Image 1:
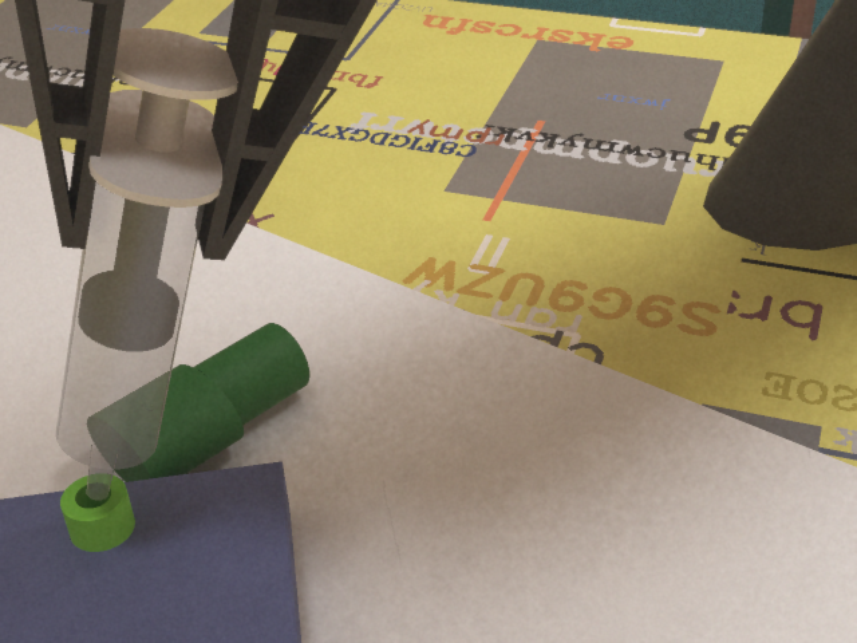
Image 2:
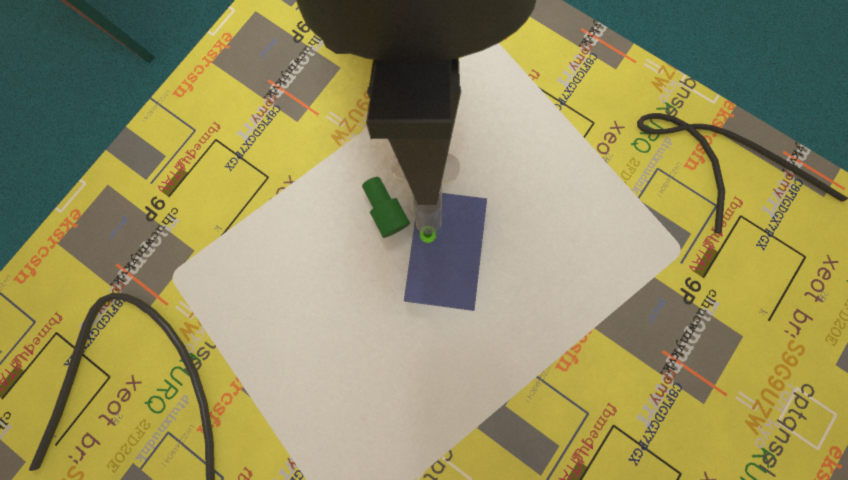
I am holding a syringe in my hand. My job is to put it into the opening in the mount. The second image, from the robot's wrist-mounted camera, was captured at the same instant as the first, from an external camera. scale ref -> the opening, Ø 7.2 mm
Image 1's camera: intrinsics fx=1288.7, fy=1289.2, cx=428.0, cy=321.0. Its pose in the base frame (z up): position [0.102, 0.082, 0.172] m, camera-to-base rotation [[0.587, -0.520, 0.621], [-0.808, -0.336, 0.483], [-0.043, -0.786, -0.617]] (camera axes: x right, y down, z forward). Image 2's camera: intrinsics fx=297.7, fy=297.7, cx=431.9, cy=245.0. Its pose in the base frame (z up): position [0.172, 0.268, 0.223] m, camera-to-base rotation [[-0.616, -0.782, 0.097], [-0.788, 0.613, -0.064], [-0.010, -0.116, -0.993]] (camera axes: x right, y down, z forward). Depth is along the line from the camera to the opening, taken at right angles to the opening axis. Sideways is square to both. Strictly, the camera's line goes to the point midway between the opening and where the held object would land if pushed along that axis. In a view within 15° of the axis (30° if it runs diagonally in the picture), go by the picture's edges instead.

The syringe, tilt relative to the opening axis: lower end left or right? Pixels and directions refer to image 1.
left
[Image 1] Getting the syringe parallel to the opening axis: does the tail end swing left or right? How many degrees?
18 degrees left
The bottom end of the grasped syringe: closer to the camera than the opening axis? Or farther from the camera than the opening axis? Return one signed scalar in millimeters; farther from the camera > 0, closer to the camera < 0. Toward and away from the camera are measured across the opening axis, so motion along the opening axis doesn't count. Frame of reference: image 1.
-1.2
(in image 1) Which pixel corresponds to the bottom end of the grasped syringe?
(97, 493)
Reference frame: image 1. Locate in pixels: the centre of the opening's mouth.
(93, 495)
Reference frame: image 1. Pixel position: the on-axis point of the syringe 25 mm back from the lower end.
(114, 394)
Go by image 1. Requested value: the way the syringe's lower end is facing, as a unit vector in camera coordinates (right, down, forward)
[-0.26, 0.81, 0.52]
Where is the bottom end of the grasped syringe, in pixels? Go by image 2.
(429, 231)
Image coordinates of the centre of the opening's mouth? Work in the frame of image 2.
(427, 233)
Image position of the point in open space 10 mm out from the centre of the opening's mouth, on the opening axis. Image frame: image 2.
(427, 231)
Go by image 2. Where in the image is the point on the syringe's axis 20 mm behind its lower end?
(428, 219)
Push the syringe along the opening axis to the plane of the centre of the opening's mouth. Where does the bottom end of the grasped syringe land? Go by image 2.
(429, 232)
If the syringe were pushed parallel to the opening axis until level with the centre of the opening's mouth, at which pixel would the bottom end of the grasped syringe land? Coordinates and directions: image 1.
(98, 497)
